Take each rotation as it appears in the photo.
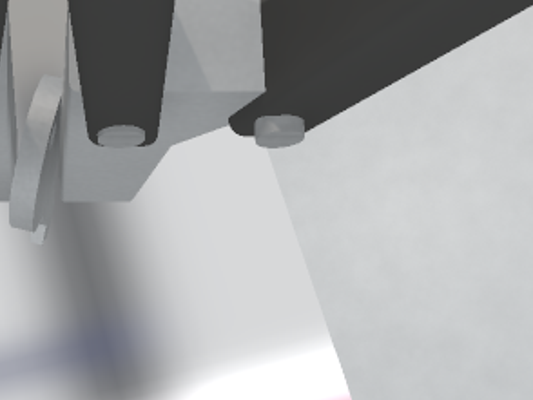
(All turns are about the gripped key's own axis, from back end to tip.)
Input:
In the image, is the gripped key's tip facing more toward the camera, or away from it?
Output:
away

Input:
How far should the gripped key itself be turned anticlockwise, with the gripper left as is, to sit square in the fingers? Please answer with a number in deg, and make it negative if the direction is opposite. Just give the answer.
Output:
15

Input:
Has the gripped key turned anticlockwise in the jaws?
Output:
no
